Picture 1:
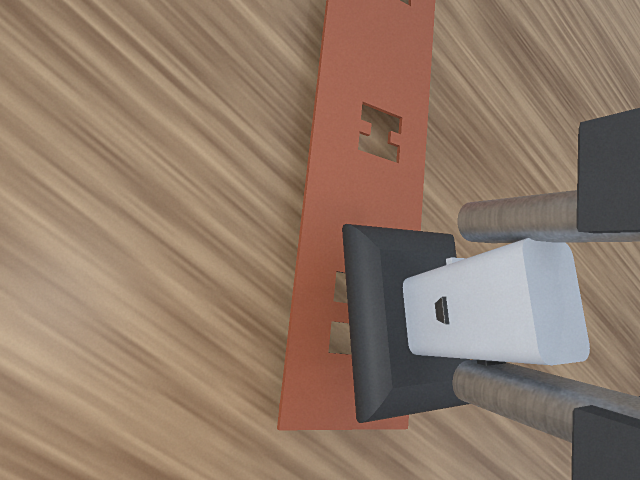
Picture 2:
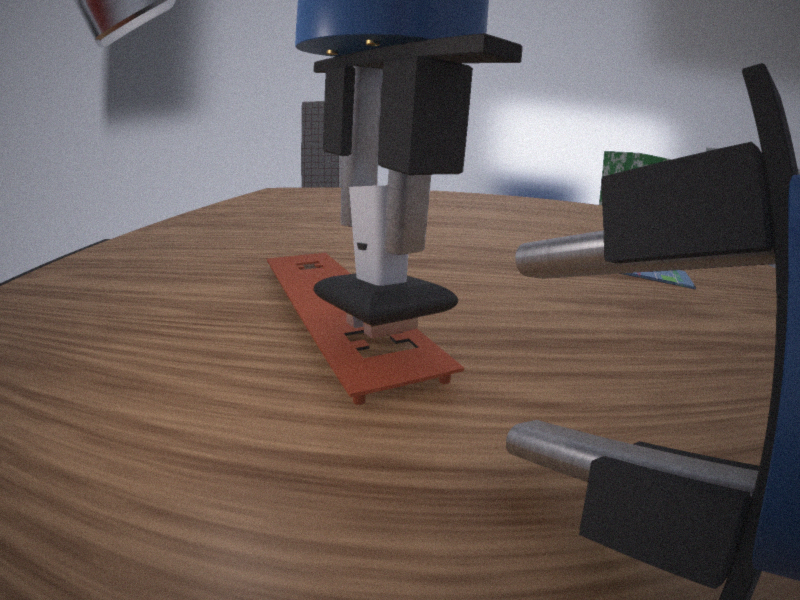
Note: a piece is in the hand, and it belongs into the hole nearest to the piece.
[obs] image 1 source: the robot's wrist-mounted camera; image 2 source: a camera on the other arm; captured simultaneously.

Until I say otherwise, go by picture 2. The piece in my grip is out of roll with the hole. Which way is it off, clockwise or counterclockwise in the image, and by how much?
Counterclockwise, by 7°.

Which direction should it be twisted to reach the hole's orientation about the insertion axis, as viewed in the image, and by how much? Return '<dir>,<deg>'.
clockwise,7

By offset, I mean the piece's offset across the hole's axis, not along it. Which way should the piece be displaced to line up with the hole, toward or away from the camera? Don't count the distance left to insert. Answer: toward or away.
away

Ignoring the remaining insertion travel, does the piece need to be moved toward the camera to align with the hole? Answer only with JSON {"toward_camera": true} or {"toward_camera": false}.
{"toward_camera": false}

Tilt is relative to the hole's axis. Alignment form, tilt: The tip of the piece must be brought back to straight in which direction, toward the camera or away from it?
The tip must be brought back 6° away from the camera.

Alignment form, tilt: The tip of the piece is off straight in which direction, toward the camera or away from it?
The tip is off straight by 6° toward the camera.

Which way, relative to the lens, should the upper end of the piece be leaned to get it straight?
Toward the lens

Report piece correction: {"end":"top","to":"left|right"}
{"end":"top","to":"right"}
